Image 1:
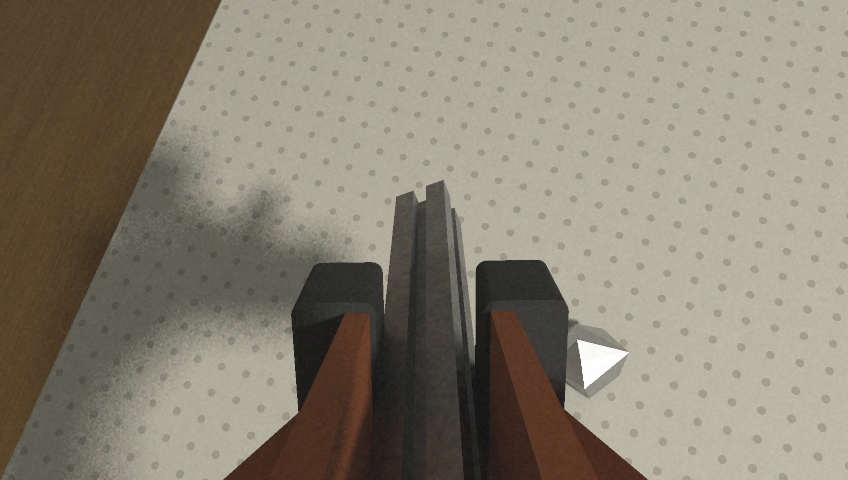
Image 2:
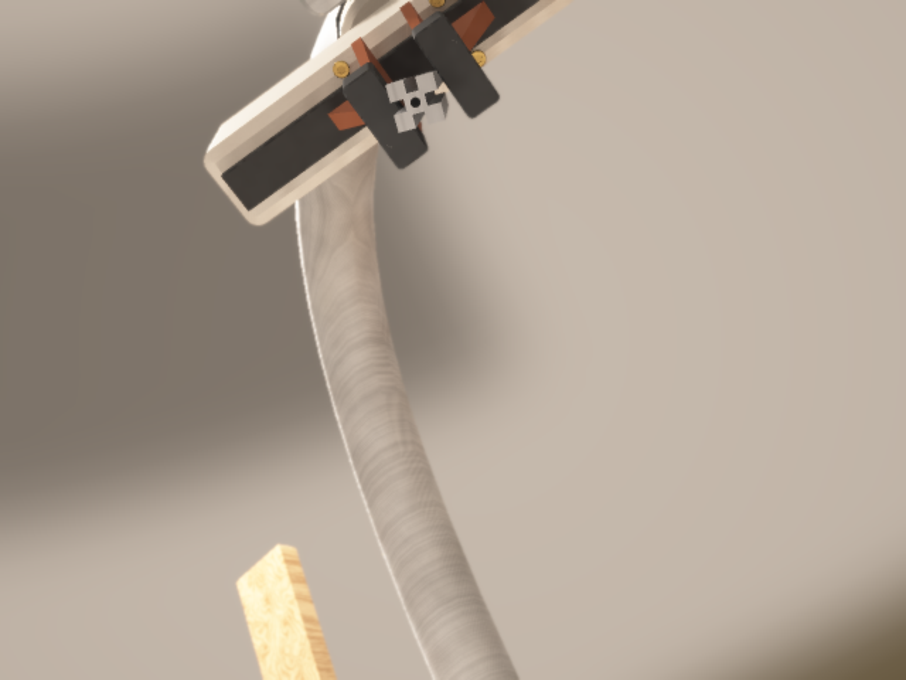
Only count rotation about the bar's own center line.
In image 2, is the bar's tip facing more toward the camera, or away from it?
toward
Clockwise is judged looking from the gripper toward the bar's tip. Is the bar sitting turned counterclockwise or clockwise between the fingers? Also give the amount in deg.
20.1 deg counterclockwise
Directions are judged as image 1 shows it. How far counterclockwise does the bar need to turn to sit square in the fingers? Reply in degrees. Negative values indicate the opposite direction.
-20.1
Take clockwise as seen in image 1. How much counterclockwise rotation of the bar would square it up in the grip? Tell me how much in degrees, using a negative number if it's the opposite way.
-20.1
